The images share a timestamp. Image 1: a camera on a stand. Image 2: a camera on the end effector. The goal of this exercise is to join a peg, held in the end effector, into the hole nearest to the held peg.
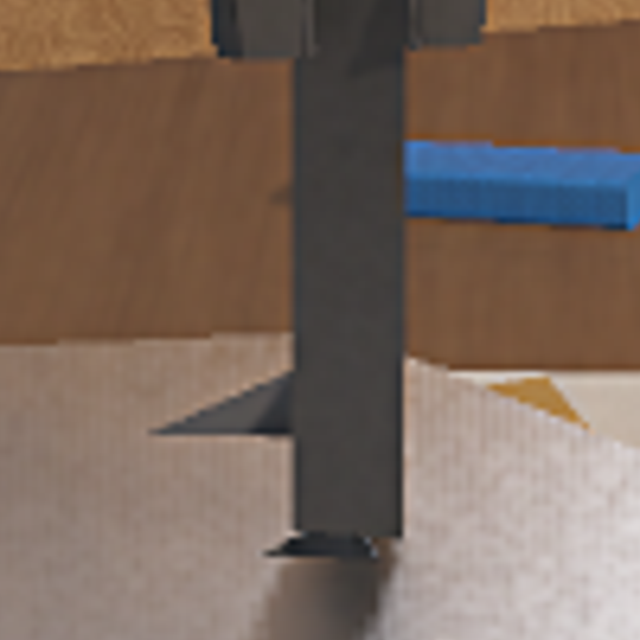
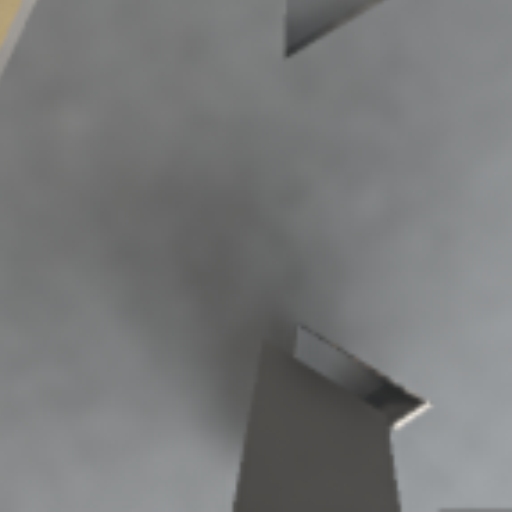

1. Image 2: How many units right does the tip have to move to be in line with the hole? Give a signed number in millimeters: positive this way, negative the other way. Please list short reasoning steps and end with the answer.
Tip at [303, 415], hole at [340, 406]
Gap along the axis ≈ 1.9 mm
Pushed straight in, it lands at [302, 411]
Its miss has a component of 37.9 px left
Scale that way ≈ 8.31 px/mm
Offset = 37.9 / 8.31 = 4.6 mm
=> 4.6

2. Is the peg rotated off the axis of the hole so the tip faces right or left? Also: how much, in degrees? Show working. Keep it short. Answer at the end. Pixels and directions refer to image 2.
Tip at [303, 415]
30 mm back along its center line: [299, 498]
If it were straight, that would be at [326, 496]
The difference has a component of 27.1 px left
At about 10.08 px/mm, that's 27.1 / 10.08 = 2.7 mm
Its tail end leans asin(2.7 / 30) = 5° that way, so its tip points right
=> right, 5°

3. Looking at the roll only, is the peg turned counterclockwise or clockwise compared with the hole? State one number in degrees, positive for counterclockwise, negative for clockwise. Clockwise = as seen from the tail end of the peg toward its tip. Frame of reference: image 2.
0
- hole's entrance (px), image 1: [328, 541]
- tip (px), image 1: [357, 521]
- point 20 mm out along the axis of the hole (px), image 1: [316, 412]
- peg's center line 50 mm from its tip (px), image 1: [357, 193]
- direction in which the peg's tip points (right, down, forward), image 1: [-0.02, 0.99, 0.16]
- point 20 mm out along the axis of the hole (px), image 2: [358, 455]
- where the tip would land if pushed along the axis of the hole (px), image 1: [358, 533]

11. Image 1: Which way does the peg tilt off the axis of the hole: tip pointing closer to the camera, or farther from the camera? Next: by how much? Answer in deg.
closer, 1°
